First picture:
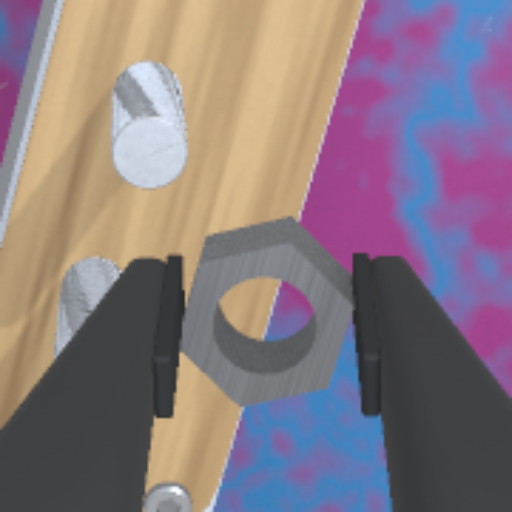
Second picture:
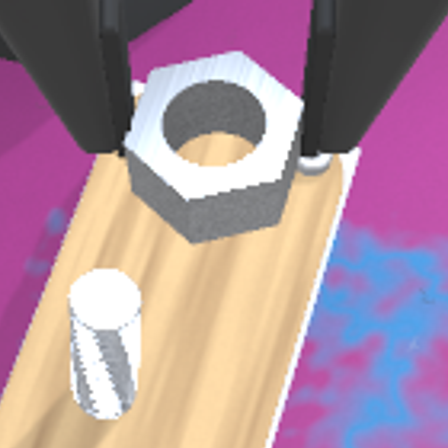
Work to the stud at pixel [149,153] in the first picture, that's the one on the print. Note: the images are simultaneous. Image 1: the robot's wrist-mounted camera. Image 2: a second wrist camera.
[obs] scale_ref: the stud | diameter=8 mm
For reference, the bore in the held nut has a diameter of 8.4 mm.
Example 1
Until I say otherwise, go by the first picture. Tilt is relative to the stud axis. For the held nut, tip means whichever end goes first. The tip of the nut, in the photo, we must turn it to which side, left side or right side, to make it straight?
left

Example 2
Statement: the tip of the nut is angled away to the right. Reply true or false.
true

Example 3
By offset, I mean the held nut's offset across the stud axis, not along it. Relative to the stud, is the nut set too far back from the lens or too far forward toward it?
Too far back from the lens, 5 mm.

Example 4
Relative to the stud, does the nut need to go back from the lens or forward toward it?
Forward toward the lens, 5 mm.

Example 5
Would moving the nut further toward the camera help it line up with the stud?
Yes

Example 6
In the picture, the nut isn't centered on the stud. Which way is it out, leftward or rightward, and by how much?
Rightward, 9 mm

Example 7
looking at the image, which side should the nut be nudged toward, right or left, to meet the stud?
left
